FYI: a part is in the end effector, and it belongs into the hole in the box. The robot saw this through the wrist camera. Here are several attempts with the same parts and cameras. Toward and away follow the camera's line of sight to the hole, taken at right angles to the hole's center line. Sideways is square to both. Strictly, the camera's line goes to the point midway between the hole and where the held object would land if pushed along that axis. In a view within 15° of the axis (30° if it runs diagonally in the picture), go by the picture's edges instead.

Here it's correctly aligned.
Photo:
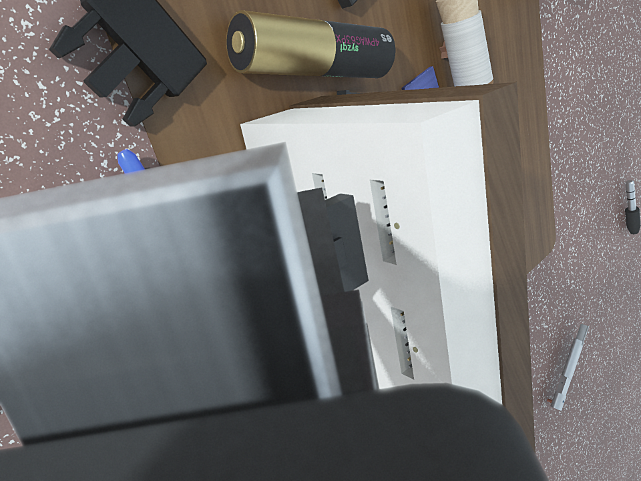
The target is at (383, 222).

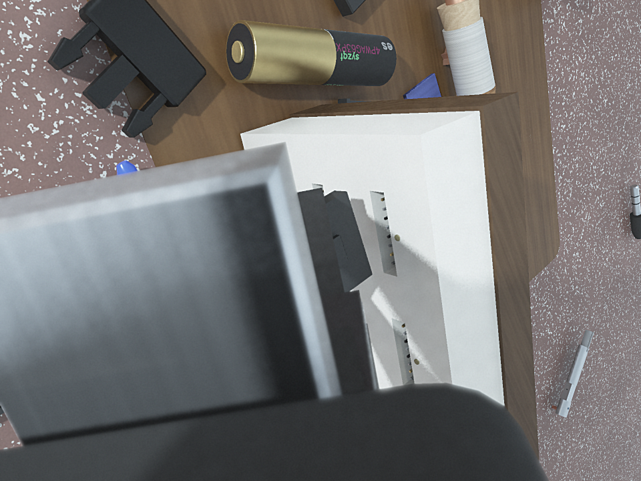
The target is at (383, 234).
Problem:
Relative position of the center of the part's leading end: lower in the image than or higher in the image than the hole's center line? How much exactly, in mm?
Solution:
higher, 4.5 mm
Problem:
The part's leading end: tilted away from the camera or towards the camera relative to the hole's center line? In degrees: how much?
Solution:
towards, 2°
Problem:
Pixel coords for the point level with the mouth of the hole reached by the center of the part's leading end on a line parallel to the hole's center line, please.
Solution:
(377, 220)
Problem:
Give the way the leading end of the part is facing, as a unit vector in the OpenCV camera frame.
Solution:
[0.73, -0.47, 0.50]

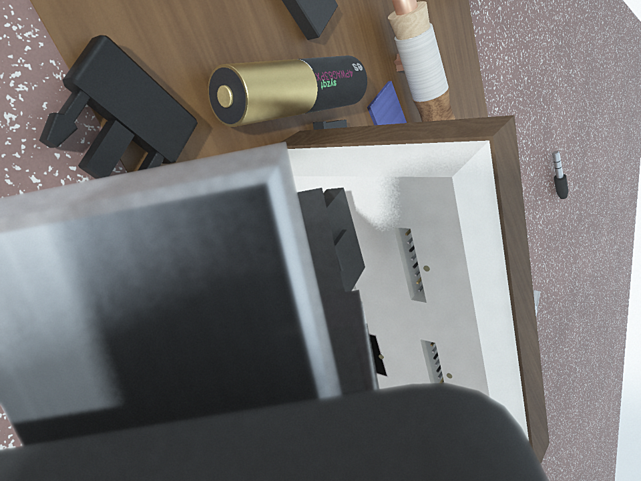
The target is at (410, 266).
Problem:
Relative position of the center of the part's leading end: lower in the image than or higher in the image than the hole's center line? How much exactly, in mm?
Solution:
higher, 21.7 mm
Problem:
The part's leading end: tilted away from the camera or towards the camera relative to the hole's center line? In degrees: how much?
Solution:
away, 12°
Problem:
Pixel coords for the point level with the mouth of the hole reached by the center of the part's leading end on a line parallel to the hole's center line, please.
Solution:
(366, 211)
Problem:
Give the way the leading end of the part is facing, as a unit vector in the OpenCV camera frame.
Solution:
[0.38, -0.50, 0.78]

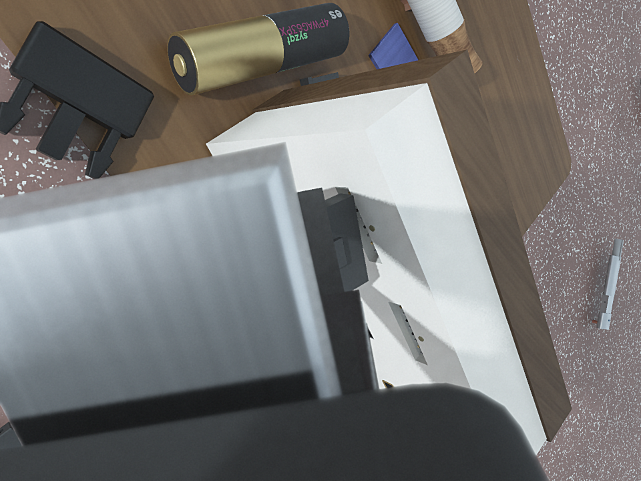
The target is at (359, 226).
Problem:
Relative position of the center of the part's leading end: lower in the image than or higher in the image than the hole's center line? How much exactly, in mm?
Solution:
lower, 1.8 mm
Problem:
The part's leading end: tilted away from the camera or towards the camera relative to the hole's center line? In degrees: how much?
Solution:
away, 8°
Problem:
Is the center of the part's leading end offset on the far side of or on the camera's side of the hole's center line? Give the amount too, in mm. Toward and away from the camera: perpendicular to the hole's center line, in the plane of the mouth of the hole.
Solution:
camera's side, 0.8 mm
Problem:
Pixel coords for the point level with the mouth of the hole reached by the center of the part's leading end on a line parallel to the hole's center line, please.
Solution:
(364, 229)
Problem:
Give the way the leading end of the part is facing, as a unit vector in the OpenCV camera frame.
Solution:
[0.75, -0.38, 0.54]

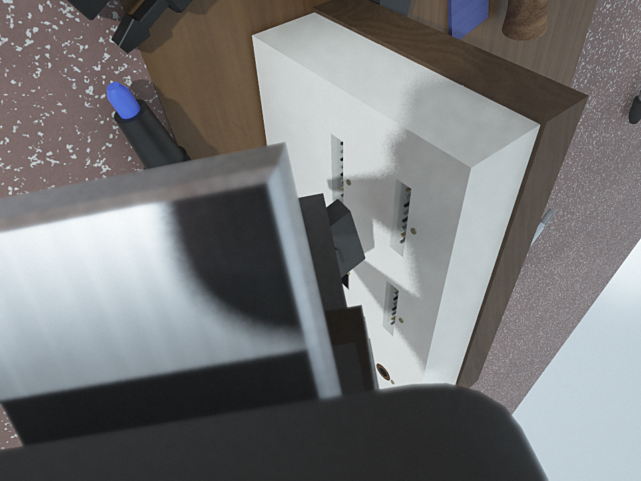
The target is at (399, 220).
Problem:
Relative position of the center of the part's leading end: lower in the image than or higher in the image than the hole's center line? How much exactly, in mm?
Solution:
higher, 4.5 mm
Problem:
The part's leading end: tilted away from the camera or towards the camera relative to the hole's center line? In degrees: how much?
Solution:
towards, 16°
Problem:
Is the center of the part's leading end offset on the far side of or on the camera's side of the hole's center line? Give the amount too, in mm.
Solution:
far side, 3.0 mm
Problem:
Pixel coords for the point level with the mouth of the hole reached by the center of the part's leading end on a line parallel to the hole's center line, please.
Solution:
(386, 209)
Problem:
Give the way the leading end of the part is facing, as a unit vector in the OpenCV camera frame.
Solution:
[0.78, -0.61, 0.14]

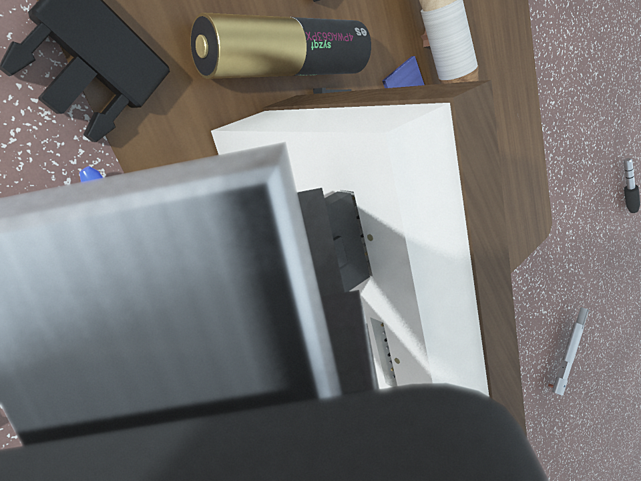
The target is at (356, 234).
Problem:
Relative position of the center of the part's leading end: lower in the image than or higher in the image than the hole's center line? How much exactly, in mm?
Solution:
higher, 0.1 mm
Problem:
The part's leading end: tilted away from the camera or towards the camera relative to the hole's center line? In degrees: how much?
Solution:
0°
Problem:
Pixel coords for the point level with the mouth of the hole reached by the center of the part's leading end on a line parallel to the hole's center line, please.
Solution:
(356, 233)
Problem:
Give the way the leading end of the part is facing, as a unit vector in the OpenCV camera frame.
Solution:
[0.74, -0.43, 0.53]

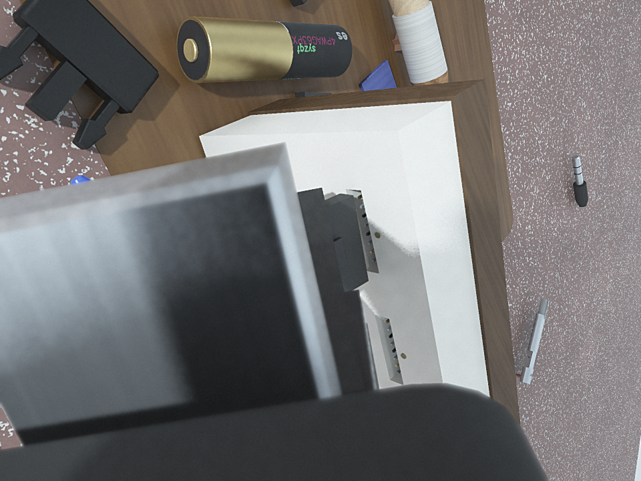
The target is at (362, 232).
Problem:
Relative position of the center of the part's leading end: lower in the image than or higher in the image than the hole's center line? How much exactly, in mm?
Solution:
higher, 0.1 mm
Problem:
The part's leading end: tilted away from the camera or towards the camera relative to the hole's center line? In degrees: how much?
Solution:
towards, 3°
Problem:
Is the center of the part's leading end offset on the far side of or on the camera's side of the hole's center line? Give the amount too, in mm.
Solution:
far side, 0.1 mm
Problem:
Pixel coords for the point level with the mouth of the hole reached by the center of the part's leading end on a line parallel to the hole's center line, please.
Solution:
(362, 232)
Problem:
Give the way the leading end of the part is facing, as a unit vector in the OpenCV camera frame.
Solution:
[0.75, -0.38, 0.54]

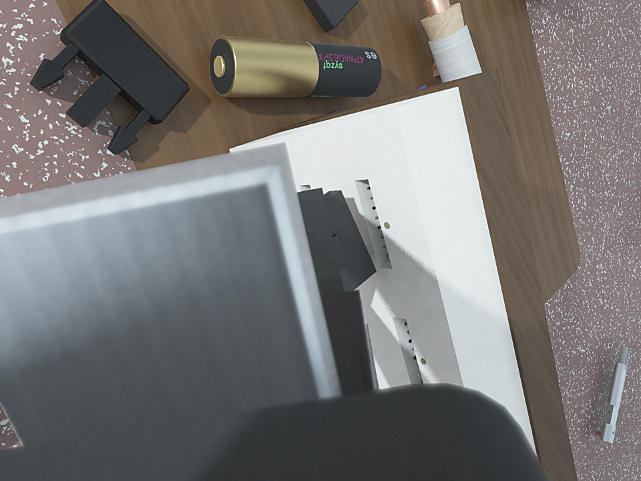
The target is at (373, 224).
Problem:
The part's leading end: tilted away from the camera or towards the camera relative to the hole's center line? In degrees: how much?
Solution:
towards, 4°
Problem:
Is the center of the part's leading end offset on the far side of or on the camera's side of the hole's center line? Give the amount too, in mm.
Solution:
far side, 3.6 mm
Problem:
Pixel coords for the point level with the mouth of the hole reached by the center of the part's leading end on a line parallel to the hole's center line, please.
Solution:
(365, 225)
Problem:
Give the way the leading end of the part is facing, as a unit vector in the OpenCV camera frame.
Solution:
[0.71, -0.52, 0.48]
